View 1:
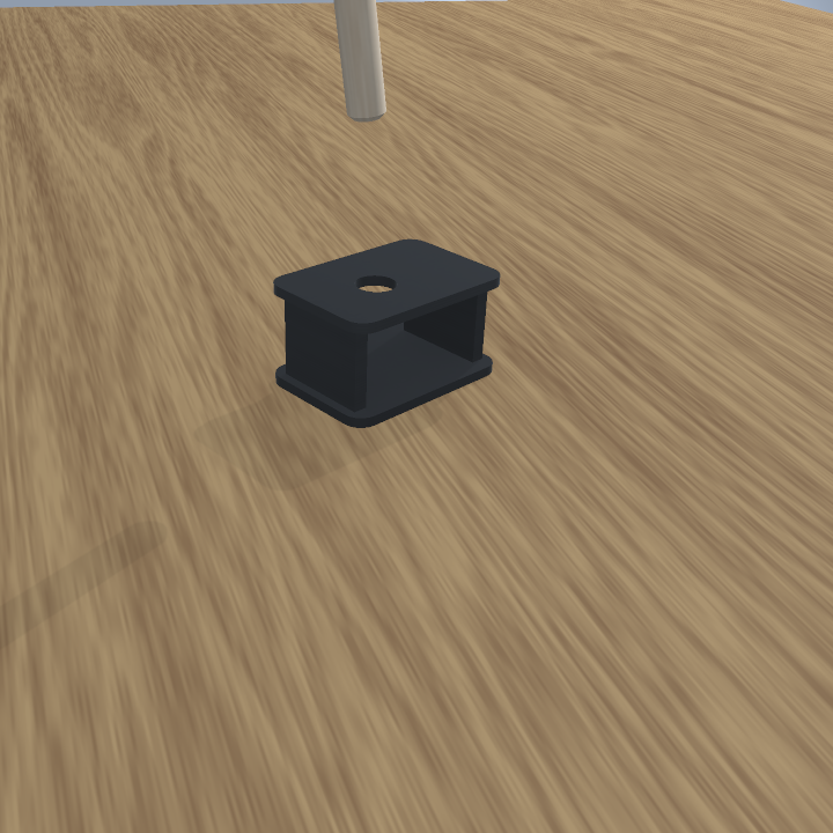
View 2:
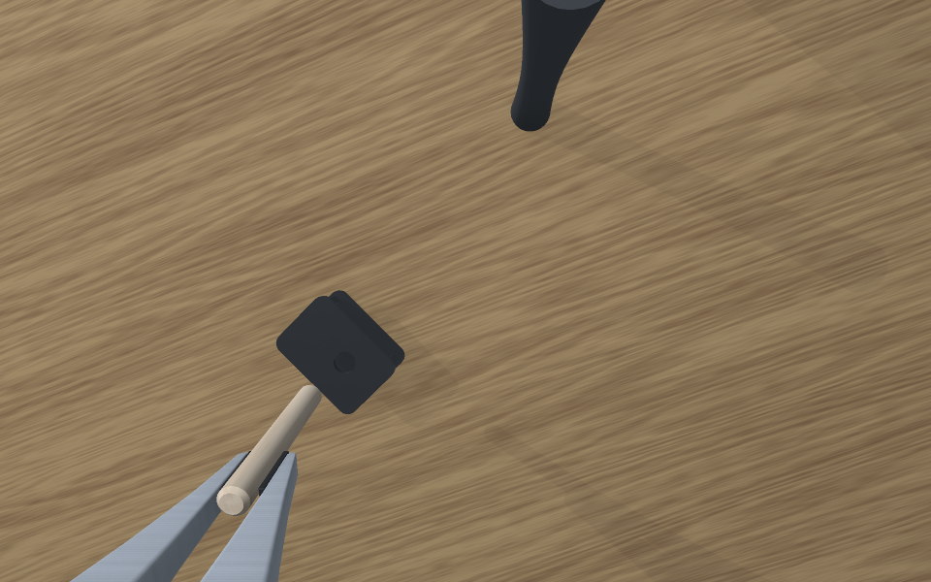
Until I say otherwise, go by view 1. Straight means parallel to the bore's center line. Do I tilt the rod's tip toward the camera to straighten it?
Yes.
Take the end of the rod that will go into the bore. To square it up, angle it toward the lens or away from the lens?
Toward the lens
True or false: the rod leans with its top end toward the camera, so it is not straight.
True
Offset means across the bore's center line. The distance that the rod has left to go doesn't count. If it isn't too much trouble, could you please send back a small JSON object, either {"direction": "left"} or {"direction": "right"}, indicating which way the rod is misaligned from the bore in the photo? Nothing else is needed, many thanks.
{"direction": "left"}
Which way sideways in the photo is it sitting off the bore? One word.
left
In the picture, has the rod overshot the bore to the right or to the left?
It has overshot to the left.
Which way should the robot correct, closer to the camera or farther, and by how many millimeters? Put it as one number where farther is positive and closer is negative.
-1.3 mm
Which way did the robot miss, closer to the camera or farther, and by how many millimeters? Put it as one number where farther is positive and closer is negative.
+1.3 mm
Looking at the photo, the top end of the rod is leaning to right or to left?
left
